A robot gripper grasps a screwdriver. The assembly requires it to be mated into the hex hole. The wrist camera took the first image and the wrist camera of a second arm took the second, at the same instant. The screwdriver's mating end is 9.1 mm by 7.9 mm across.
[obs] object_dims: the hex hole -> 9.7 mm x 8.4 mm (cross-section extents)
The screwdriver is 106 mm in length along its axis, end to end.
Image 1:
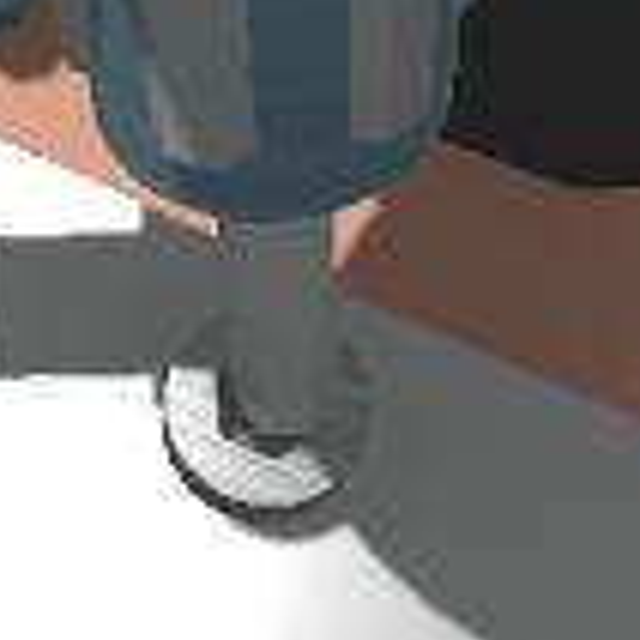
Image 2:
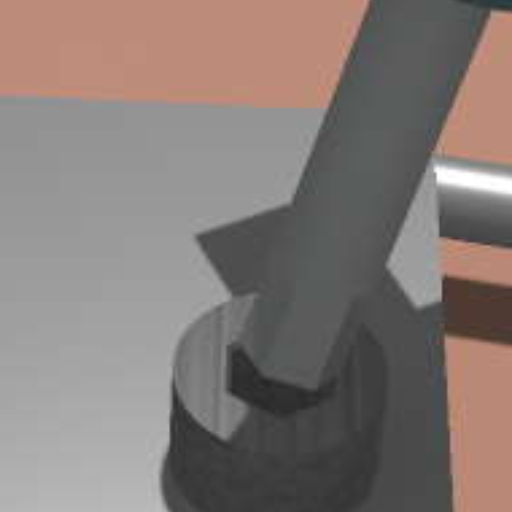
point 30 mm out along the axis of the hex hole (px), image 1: (303, 323)
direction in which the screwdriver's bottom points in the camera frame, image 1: [0.16, 0.60, 0.79]
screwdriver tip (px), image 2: (287, 362)
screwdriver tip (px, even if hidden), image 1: (285, 399)
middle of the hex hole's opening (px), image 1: (268, 402)
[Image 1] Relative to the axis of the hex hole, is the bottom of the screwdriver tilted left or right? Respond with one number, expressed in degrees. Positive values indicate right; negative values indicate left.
+5.6
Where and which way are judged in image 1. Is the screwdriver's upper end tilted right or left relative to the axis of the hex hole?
left
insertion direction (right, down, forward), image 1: [0.07, 0.29, 0.95]
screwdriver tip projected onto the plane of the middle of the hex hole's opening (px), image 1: (282, 404)
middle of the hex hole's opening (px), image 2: (281, 370)
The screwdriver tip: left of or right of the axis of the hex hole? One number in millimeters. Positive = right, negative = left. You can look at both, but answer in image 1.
+1
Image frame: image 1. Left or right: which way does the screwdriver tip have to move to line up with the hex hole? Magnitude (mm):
1 mm left
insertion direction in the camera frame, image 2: [-0.06, 0.72, 0.69]
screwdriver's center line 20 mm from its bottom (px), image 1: (278, 268)
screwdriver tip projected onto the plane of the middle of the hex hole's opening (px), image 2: (285, 381)
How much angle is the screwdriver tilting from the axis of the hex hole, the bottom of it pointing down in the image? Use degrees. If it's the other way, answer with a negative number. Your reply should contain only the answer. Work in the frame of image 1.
+20.1
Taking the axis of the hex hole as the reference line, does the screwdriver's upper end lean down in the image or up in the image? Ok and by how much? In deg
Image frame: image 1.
20.1° up
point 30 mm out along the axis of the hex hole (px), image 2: (302, 108)
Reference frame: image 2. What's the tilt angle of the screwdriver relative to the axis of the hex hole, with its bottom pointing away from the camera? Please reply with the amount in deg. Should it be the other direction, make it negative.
-15.1
